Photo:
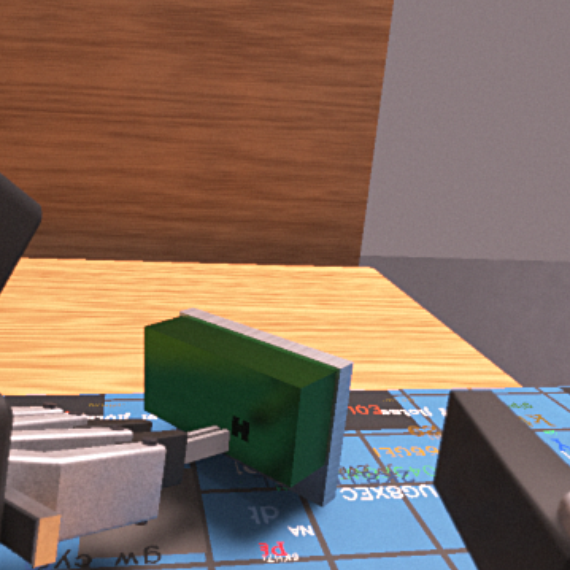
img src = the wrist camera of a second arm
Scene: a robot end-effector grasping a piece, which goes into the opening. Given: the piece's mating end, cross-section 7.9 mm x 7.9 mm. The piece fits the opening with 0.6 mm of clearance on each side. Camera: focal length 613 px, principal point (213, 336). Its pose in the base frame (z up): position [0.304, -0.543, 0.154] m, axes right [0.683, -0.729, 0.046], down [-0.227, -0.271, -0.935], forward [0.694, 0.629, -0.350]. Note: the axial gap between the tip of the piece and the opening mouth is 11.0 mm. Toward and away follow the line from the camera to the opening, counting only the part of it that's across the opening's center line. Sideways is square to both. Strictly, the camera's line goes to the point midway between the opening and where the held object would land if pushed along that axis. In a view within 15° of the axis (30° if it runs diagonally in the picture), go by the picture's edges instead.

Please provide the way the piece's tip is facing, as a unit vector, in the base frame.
[0.99, -0.07, -0.13]

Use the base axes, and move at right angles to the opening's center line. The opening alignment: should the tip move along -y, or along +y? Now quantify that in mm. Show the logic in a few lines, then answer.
Move down in the image ≈ 0.0 mm, along [0.00, -0.66, -0.75]
Move farther from the camera ≈ 0.0 mm, along [0.00, 0.75, -0.66]
y: 0.0 × -0.66 + 0.0 × 0.75 = 0.0 mm
So: 0.0 mm

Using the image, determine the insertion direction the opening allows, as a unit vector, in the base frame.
[1.00, 0.00, 0.00]

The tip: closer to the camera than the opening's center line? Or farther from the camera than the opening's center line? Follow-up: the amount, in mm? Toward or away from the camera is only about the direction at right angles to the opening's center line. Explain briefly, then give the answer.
Tip at (221, 438), opening at (240, 428)
Gap along the axis ≈ 11.0 mm
Pushed straight in, it lands at (240, 428)
Its miss has a component of 0.1 px farther from the camera
Scale that way ≈ 1.7 px/mm
Offset = 0.1 / 1.7 = 0.1 mm
So: 0.1 mm farther

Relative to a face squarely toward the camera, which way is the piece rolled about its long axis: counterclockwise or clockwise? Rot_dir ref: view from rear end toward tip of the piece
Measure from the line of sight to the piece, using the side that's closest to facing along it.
clockwise

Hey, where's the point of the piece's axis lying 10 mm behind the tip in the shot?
(202, 443)

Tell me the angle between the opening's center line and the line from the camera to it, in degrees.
47

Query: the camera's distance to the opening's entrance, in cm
24.9 cm

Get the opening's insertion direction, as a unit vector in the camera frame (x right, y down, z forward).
[0.68, -0.23, 0.69]

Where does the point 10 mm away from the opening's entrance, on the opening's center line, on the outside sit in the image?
(223, 437)

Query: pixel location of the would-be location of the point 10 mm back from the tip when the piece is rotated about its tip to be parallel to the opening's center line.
(203, 447)
